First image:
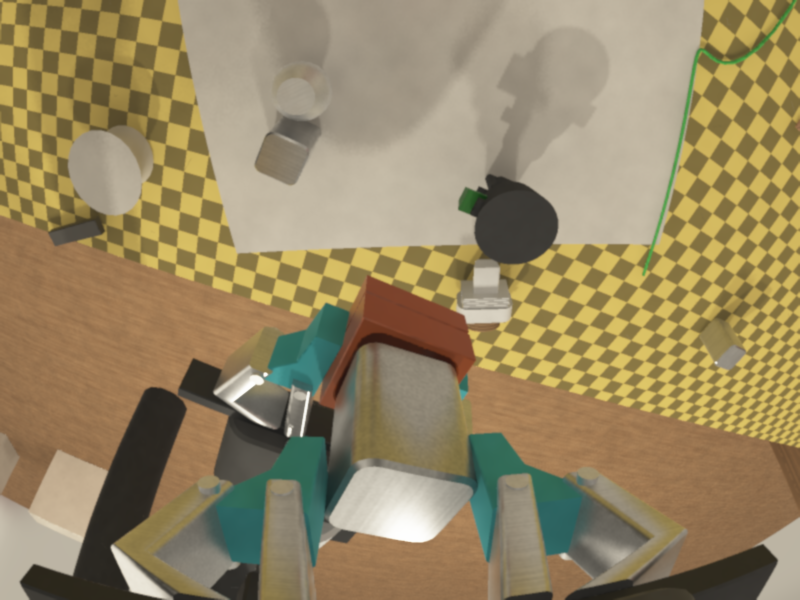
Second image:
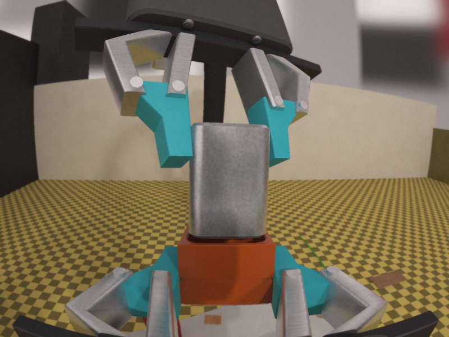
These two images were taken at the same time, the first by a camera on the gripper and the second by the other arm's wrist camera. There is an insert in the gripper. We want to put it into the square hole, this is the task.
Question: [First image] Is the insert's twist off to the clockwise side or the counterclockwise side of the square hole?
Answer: counterclockwise
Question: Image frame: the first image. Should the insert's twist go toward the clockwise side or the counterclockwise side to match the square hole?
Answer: clockwise
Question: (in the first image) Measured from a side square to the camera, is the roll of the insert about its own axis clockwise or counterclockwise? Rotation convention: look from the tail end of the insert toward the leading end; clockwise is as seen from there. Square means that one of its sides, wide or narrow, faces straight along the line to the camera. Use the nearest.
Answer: clockwise
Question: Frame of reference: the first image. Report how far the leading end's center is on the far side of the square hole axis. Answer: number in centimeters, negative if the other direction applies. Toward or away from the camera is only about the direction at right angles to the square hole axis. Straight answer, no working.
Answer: 0.01
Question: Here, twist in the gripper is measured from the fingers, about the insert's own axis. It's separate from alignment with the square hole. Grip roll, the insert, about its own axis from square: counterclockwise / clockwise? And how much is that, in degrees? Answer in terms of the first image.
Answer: clockwise, 22°
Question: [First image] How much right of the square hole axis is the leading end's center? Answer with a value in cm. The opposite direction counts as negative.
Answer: -0.01
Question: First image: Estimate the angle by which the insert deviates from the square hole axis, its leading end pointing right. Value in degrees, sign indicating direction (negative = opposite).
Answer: -1
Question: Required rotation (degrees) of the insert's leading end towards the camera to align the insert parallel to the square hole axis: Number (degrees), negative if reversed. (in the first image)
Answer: -1
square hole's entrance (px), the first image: (394, 384)
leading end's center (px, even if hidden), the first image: (394, 388)
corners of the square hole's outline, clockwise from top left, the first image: (368, 328), (464, 364), (416, 430), (329, 401)
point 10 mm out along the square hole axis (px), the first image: (394, 408)
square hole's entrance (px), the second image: (225, 231)
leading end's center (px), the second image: (225, 228)
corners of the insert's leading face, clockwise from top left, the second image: (194, 219), (251, 219), (264, 237), (191, 238)
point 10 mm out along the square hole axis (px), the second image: (225, 207)
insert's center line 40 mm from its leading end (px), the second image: (228, 129)
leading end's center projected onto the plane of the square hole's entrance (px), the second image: (225, 231)
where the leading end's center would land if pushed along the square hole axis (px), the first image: (394, 384)
